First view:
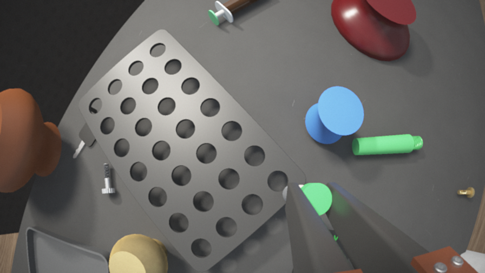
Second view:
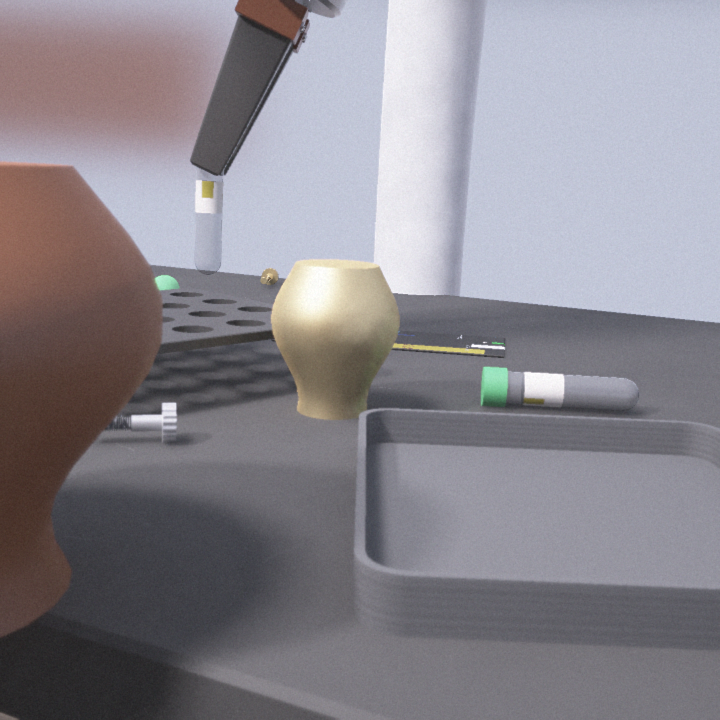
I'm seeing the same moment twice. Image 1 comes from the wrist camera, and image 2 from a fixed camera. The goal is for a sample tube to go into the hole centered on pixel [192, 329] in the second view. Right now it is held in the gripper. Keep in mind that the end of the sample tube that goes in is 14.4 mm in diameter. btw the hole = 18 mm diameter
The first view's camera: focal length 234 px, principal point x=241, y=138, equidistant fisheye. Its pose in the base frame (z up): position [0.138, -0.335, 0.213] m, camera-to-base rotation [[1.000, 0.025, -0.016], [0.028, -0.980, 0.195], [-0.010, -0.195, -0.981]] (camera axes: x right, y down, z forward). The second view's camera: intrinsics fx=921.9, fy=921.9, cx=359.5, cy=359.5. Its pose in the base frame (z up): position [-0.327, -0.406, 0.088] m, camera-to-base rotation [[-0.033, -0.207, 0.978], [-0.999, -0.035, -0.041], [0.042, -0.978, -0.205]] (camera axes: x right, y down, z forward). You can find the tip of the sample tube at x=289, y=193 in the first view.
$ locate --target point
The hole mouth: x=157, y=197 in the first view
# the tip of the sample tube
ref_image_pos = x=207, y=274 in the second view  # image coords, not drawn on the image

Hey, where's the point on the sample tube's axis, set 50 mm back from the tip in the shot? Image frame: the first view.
x=307, y=197
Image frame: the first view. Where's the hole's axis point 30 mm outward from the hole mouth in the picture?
x=143, y=198
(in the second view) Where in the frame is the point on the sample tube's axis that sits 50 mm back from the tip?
x=209, y=180
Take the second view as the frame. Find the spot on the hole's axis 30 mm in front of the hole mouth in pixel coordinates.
x=193, y=259
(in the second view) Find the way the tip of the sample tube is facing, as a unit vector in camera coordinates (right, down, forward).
[-0.05, 0.98, 0.19]
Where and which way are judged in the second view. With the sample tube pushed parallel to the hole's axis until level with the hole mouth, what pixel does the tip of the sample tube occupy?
x=207, y=293
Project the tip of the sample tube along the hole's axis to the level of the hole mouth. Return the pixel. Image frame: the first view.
x=287, y=193
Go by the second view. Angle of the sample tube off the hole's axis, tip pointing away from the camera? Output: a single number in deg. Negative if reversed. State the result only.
-1
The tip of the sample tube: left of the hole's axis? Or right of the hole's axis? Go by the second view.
right
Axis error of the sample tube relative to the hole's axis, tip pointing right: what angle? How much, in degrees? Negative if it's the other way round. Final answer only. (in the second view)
-1
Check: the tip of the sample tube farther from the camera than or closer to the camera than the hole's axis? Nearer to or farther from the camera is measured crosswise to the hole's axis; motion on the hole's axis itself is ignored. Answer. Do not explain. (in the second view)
farther
